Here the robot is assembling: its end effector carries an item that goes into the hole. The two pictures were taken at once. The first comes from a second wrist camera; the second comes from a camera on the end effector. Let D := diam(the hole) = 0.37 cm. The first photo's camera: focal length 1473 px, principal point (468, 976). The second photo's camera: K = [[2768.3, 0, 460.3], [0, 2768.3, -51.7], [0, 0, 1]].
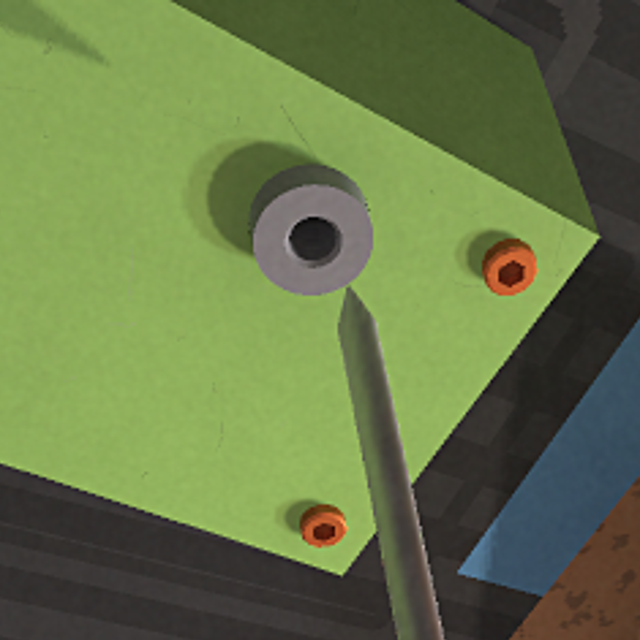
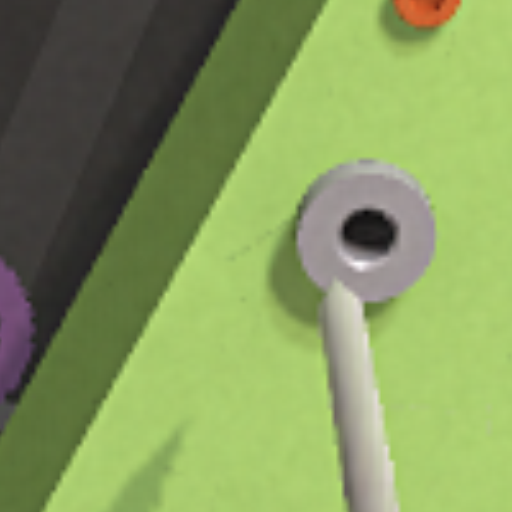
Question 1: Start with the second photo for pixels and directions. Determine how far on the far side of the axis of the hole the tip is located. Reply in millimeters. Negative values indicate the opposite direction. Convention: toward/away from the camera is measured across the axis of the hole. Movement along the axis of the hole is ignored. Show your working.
The second photo: tip at (335, 282), hole at (367, 238)
The first photo: tip at (349, 288), hole at (313, 242)
Let g be the gap along the axis, d the offset away from the second photo's camera, and s the offset to the right in the second photo
s ≈ -2.6 mm
In the second photo it looks 2.2 mm out along the axis: 0.41 g + 0.91 d + 0.02 s = 2.2
In the first photo it looks 3.5 mm out along the axis: 0.59 g - 0.02 d + 0.81 s = 3.5
Solving: g = 9.4 mm, d = -1.8 mm
Answer: -1.8
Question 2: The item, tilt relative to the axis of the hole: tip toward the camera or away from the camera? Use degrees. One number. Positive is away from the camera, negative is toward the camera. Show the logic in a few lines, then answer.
If it were straight, the item would be seen about 25° from end-on
It's seen about 26° from end-on
Its back end leans 26 - 25 = 1° away from the camera, so its tip points toward the camera
Answer: -1
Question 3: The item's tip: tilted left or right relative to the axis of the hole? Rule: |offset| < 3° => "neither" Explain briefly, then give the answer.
Tip at (335, 282)
20 mm back along its center line: (360, 434)
If it were straight, that would be at (363, 428)
The difference has a component of 4.3 px left
At about 17.7 px/mm, that's 4.3 / 17.7 = 0.2 mm
Its back end leans asin(0.2 / 20) = 1° that way, so its tip points right
Answer: neither
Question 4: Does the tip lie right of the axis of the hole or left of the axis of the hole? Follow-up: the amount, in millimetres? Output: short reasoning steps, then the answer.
Tip at (335, 282), hole at (367, 238)
Gap along the axis ≈ 9.4 mm
Pushed straight in, it lands at (324, 223)
Its miss has a component of 39.0 px left
Scale that way ≈ 15.0 px/mm
Offset = 39.0 / 15.0 = 2.6 mm
Answer: 2.6 mm left
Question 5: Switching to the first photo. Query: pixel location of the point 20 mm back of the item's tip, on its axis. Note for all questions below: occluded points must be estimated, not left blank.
(389, 483)
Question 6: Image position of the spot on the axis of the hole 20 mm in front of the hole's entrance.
(354, 422)
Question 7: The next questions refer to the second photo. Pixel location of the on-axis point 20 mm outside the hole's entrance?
(397, 370)
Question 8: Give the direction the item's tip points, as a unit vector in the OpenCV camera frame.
[-0.11, -0.32, 0.94]
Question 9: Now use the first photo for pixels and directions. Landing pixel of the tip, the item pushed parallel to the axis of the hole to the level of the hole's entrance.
(330, 207)
